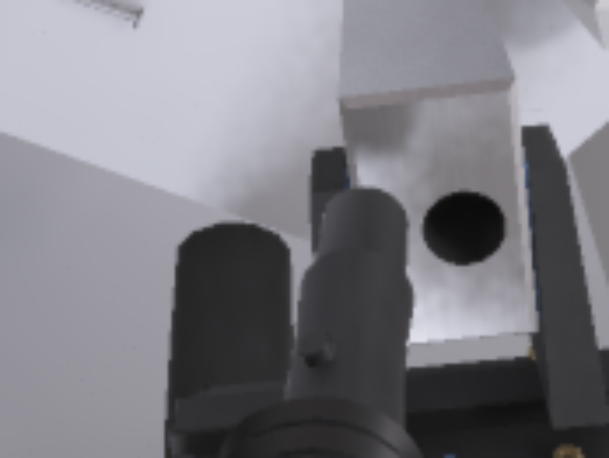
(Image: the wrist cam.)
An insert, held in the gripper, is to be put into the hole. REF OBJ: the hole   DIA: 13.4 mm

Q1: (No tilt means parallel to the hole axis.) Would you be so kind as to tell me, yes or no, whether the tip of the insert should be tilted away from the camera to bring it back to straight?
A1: Yes

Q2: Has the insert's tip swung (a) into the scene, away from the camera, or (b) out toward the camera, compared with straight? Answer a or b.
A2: b

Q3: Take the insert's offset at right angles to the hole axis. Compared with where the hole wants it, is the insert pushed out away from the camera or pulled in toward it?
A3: Pulled in

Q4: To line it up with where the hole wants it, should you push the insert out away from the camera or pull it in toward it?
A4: Push out

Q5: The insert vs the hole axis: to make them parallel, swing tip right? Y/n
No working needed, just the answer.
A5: no
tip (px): x=365, y=221
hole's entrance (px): x=464, y=228
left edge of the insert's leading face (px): x=325, y=223
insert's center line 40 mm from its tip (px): x=340, y=430
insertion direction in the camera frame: [0.02, -0.30, 0.95]
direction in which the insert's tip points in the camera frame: [0.09, -0.35, 0.93]
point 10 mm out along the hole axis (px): x=470, y=263
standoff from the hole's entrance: 11 mm
